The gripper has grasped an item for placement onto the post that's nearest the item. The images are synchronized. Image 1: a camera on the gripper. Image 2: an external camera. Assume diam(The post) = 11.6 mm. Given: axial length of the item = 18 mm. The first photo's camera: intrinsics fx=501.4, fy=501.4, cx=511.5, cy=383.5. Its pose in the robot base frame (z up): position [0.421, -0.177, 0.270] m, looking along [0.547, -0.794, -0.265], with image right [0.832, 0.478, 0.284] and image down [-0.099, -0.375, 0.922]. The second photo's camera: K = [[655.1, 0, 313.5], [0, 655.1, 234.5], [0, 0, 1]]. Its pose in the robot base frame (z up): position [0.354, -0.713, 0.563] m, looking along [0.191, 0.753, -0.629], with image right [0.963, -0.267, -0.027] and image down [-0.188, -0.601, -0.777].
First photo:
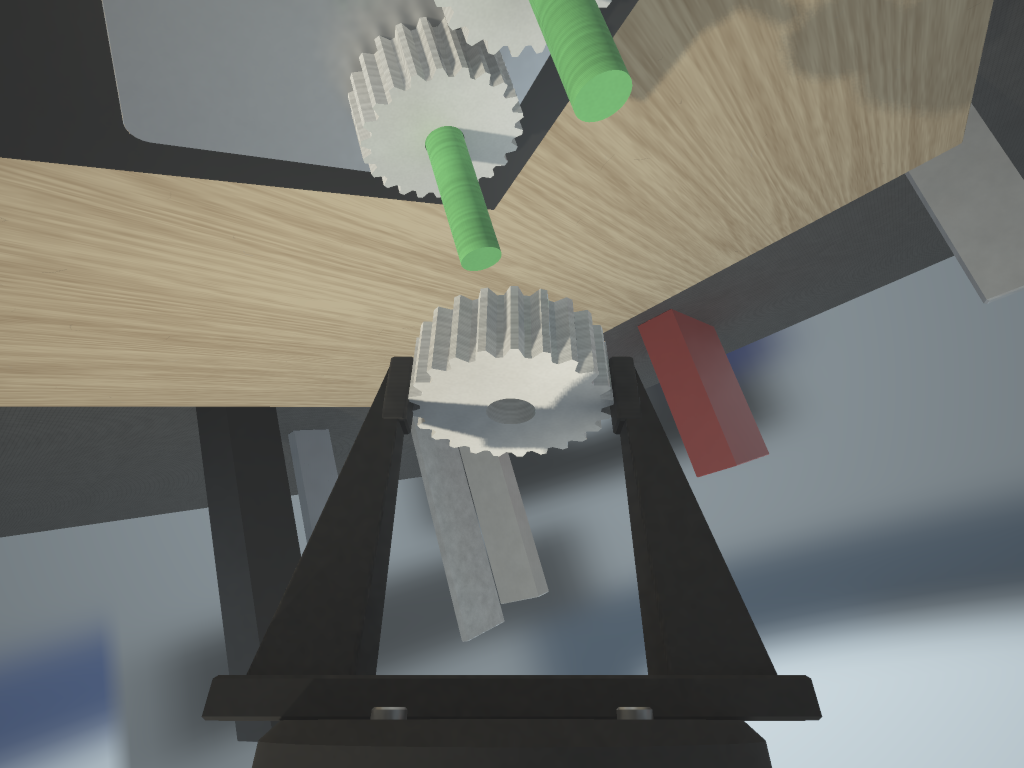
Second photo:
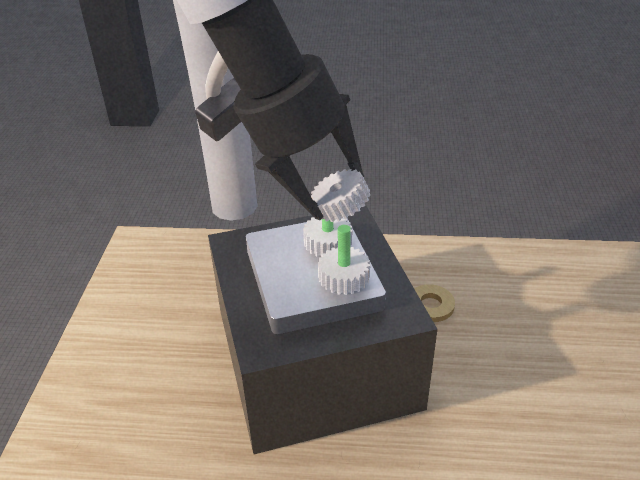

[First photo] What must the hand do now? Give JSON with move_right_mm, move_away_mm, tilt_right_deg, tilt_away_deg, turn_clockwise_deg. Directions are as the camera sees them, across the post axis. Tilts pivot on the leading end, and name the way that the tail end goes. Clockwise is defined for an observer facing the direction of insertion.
{"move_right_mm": 0.0, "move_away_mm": 0.0, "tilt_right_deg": 14, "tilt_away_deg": 20, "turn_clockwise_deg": 0}
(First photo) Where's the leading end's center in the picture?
(510, 353)
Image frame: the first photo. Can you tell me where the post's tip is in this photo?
(481, 259)
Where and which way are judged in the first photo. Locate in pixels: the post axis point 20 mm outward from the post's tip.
(501, 324)
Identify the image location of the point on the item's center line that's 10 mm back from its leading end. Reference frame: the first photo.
(510, 385)
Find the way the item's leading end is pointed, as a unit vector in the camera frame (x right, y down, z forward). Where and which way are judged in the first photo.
[0.00, -0.83, 0.56]
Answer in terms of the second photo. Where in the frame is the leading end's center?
(344, 202)
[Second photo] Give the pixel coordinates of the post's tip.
(344, 228)
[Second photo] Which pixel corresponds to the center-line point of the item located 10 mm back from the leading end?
(339, 194)
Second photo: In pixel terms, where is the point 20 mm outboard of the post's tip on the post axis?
(344, 210)
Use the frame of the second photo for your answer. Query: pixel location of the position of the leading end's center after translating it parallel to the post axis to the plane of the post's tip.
(344, 228)
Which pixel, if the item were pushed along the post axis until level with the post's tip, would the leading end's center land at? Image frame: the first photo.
(481, 259)
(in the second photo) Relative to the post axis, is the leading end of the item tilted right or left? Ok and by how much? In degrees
24° right
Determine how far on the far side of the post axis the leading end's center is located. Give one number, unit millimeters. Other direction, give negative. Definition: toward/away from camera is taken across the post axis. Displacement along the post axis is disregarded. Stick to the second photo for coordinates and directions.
0
